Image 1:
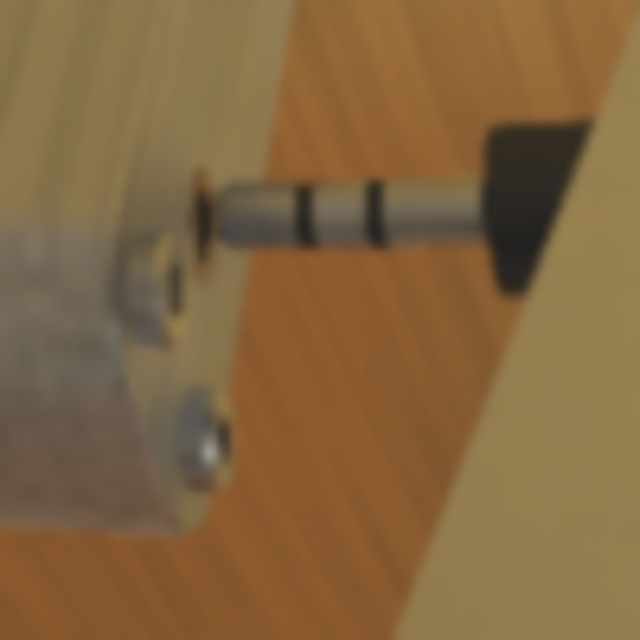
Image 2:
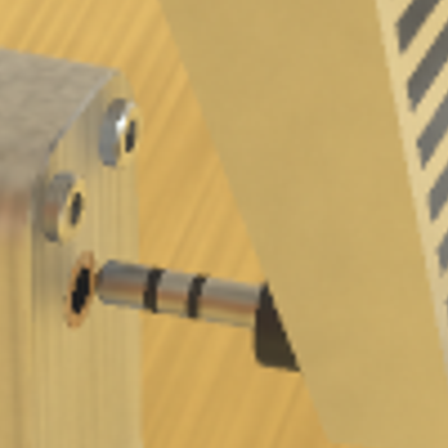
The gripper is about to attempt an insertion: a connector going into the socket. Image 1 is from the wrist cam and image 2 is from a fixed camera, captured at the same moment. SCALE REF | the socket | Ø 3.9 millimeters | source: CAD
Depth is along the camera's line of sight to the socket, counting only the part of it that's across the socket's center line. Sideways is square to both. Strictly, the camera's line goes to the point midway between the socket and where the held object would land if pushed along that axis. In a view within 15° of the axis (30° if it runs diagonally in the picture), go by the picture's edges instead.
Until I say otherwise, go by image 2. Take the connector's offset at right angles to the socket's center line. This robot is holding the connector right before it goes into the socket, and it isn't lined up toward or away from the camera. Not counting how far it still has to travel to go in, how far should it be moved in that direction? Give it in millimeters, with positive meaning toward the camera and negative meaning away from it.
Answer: +0.8 mm
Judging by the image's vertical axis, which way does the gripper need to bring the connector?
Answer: Down
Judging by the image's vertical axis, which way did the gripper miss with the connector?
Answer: Up
